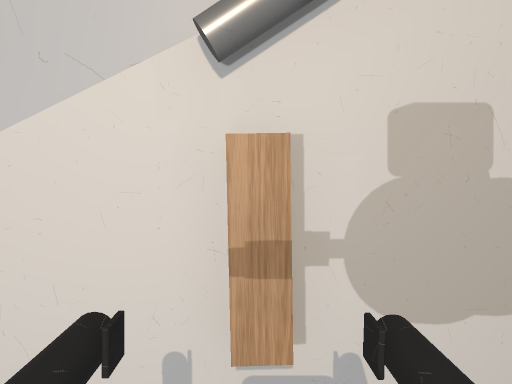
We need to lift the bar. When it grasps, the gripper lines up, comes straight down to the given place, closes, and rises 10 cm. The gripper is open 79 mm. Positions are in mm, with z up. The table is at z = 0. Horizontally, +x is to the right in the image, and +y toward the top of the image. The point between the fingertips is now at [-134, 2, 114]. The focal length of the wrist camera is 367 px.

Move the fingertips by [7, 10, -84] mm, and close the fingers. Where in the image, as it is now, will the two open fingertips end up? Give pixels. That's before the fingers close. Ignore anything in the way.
[187, 248] and [329, 250]

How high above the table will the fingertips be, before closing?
31 mm

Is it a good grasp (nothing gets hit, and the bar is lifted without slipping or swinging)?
No.
